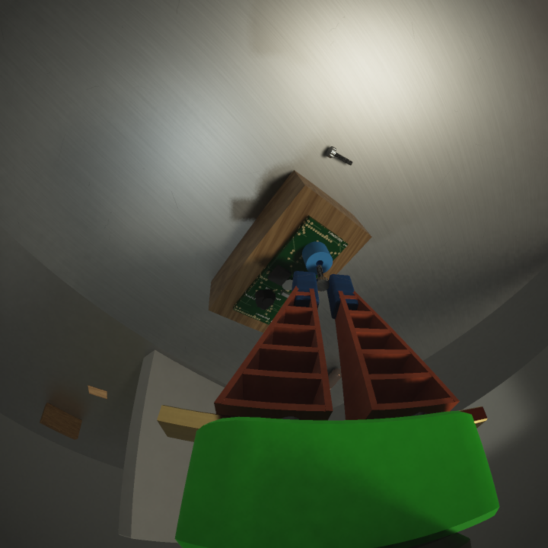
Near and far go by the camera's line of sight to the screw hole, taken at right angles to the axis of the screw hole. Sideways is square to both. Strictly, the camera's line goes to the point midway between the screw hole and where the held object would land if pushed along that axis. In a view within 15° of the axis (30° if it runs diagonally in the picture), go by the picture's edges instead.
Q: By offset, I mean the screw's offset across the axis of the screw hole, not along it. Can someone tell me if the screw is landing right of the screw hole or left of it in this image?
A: It's landing left of it.
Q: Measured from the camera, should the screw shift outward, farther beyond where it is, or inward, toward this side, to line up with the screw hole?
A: Inward
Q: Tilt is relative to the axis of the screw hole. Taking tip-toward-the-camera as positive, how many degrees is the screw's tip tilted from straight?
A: -6 degrees
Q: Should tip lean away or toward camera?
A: toward
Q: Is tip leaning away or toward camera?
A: away
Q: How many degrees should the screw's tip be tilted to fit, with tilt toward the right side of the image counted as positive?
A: -7°
